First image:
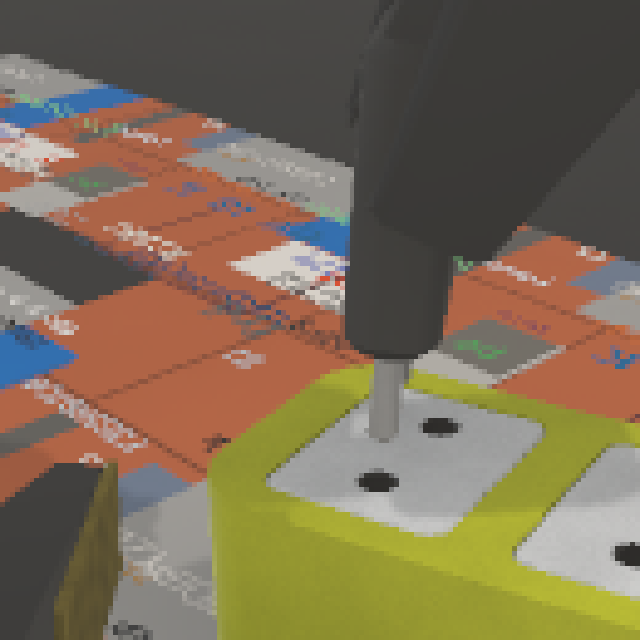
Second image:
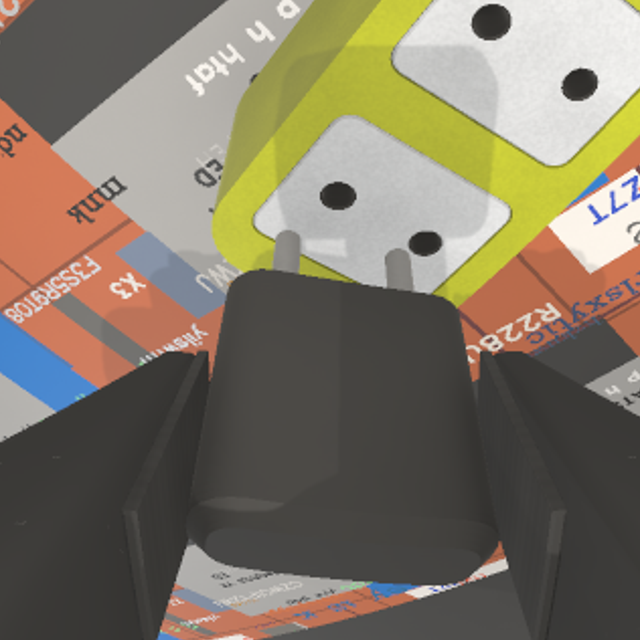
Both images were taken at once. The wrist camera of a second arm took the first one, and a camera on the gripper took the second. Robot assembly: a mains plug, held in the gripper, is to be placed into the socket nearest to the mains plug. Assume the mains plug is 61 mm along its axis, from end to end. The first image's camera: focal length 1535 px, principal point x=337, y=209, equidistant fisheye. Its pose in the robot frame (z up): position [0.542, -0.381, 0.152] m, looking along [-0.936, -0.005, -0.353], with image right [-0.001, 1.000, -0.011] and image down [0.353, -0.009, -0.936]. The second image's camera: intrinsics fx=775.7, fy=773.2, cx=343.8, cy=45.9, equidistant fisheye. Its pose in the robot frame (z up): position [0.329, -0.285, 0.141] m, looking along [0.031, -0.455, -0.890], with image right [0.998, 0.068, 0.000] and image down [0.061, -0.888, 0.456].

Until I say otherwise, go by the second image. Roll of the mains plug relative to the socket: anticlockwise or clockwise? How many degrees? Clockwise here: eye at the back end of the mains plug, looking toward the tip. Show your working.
Across its tip, its midline runs from x=276, y=236 to x=409, y=258
Matched to the socket, that would run from x=286, y=216 to x=397, y=277
So it's rolled about 23° anticlockwise
Final answer: 23° anticlockwise

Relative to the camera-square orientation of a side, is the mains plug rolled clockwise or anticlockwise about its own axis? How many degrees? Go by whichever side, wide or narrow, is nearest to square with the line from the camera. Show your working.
Across its tip, its midline runs from x=276, y=236 to x=409, y=258
Square to the camera, that would run from x=275, y=247 to x=411, y=247
So it's rolled about 12° clockwise
Final answer: 12° clockwise

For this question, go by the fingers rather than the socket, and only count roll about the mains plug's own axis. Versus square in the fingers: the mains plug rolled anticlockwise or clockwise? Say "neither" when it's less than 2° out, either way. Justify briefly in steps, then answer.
Across its tip, its midline runs from x=276, y=236 to x=409, y=258
Square in the fingers, that would run from x=275, y=247 to x=411, y=247
So it's rolled about 12° clockwise
Final answer: clockwise

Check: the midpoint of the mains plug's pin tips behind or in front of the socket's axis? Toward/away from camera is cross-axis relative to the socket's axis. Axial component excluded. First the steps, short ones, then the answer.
The second image: tip at x=343, y=248, socket at x=382, y=220
The first image: tip at x=389, y=407, socket at x=410, y=453
Let g be the gap along the axis, d the offset away from the second image's camera, and s the offset to the right in the second image
s ≈ -6.9 mm
In the second image it looks 4.3 mm out along the axis: 0.64 g + 0.76 d + 0.03 s = 4.3
In the first image it looks 7.0 mm out along the axis: 0.87 g - 0.08 d - 0.49 s = 7.0
Solving: g = 4.4 mm, d = 2.3 mm
Final answer: behind

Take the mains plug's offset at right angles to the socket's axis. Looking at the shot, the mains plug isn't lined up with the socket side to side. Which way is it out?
Left

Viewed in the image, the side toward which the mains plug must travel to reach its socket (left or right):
Right

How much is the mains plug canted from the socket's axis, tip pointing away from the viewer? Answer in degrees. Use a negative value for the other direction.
+5

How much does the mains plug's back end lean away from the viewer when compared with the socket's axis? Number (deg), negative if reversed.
-5

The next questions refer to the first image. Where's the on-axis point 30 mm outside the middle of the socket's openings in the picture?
x=411, y=269

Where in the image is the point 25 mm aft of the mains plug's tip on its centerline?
x=404, y=256

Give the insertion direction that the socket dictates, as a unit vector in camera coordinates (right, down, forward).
[0.01, 0.94, 0.35]

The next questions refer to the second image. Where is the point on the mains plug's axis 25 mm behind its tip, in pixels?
x=343, y=350

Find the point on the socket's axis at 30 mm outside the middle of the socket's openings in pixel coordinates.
x=390, y=351

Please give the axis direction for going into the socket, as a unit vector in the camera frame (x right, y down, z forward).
[0.00, -0.46, 0.89]

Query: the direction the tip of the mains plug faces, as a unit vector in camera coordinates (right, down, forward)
[0.00, -0.38, 0.93]

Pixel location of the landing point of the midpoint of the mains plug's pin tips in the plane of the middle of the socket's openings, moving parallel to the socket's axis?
x=343, y=231

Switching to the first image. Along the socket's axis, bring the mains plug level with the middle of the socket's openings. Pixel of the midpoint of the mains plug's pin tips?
x=389, y=432
